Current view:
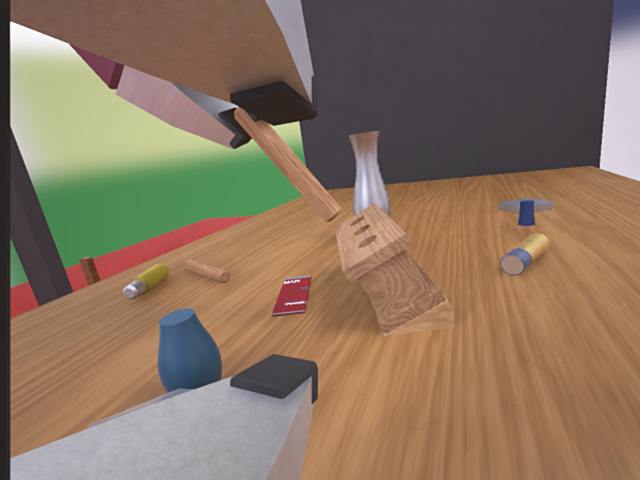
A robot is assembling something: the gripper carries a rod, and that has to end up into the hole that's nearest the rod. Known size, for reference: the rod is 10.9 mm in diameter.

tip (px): (334, 217)
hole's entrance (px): (367, 241)
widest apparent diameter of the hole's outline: 21 px
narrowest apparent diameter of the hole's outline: 7 px
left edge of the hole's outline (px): (358, 247)
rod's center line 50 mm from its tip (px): (269, 141)
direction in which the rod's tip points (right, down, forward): [0.66, 0.74, 0.14]
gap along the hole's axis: 20.9 mm
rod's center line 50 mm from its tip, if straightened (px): (279, 132)
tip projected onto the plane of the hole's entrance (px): (355, 249)

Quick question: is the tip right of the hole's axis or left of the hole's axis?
left
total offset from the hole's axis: 7.4 mm
